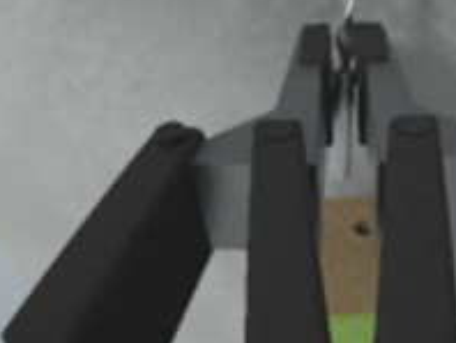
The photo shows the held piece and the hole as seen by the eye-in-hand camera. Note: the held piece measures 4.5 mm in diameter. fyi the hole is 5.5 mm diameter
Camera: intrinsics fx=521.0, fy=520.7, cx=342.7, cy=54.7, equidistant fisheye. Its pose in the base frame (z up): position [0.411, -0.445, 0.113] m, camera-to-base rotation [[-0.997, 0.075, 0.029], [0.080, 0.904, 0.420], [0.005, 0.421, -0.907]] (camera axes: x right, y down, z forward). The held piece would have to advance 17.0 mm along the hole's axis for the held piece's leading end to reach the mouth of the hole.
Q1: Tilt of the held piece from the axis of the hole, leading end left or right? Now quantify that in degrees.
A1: Left, 7°

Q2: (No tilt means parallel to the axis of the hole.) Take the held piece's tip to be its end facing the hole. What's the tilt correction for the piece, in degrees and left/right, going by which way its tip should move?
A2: 7° right

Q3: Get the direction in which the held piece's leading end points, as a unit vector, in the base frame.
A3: [0.12, 0.99, 0.02]

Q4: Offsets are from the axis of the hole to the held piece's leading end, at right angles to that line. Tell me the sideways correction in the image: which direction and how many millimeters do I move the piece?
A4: Right, 4.6 mm

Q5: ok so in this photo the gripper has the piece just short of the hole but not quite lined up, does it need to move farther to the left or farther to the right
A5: farther to the right

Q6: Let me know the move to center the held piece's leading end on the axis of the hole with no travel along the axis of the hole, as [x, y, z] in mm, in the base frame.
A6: [-4.6, 0.0, 0.1]

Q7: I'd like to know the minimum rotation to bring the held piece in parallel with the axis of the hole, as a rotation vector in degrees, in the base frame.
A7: [-1, 0, 7]
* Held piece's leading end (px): (340, 175)
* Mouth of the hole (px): (364, 228)
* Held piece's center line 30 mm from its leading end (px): (345, 55)
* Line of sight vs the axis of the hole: 46°
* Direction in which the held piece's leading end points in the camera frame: [-0.04, 0.92, 0.40]
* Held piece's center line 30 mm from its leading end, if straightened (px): (328, 57)
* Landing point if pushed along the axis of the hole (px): (346, 228)
